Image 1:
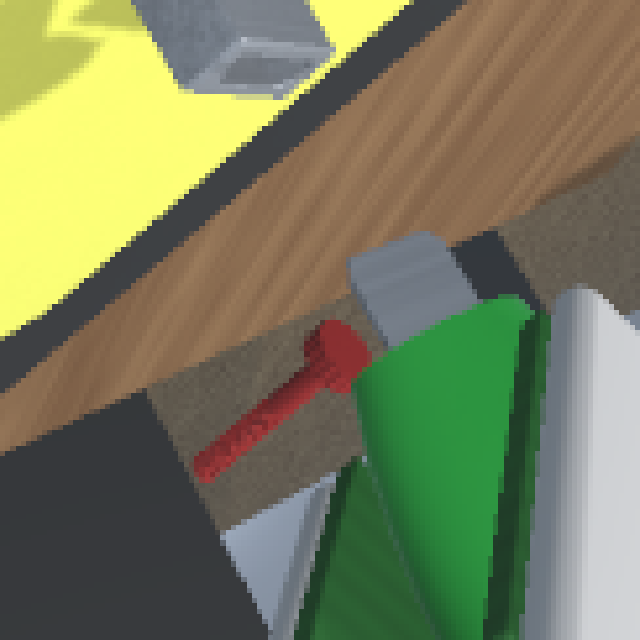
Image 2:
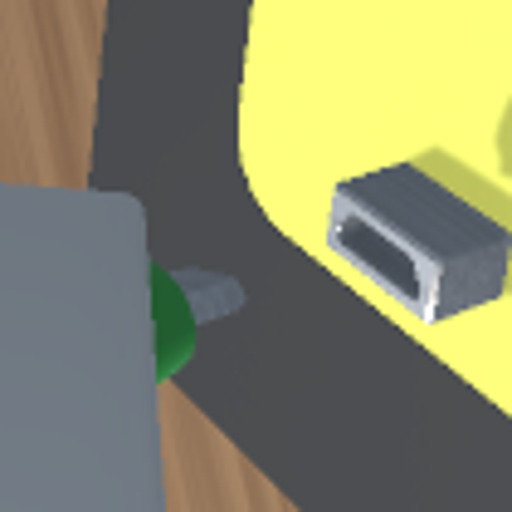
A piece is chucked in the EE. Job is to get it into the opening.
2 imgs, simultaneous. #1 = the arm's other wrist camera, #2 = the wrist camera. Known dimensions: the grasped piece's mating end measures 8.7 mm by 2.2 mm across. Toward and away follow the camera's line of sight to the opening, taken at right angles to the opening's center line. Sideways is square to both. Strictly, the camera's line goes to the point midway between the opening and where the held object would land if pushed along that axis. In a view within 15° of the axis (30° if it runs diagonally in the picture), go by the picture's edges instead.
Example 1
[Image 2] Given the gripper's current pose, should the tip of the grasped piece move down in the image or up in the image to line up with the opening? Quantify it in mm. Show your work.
Leading end at [216, 284], opening at [378, 253]
Gap along the axis ≈ 15.3 mm
Pushed straight in, it lands at [359, 235]
Its miss has a component of 22.5 px up in the image
Scale that way ≈ 12.82 px/mm
Offset = 22.5 / 12.82 = 1.8 mm
Answer: 1.8 mm down
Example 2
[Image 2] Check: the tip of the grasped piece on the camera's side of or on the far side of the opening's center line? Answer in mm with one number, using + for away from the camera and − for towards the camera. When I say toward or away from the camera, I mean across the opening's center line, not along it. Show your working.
Image 2: leading end at [216, 284], opening at [378, 253]
Image 1: leading end at [382, 249], opening at [264, 73]
Let g be the gap along the axis, d the offset away from image 2's camera, and s the offset downward in image 2
s ≈ -1.8 mm
In image 2 it looks 12.8 mm out along the axis: 0.77 g + 0.64 d + 0.01 s = 12.8
In image 1 it looks 0.8 mm across the axis (right is positive): 0.93 d + 0.36 s = 0.8
Solving: g = 15.4 mm, d = 1.6 mm
Answer: 1.6
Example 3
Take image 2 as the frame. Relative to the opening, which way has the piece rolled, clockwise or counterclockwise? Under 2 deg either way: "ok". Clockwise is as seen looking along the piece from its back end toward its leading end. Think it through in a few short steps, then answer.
Across its leading end, its midline runs from [214, 272] to [218, 295]
Matched to the opening, that would run from [218, 274] to [215, 294]
So it's rolled about 25° counterclockwise
Answer: counterclockwise
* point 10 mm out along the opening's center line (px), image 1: [331, 186]
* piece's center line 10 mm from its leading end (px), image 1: [454, 370]
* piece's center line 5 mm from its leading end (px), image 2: [165, 301]
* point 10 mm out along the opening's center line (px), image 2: [286, 285]
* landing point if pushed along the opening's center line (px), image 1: [280, 77]
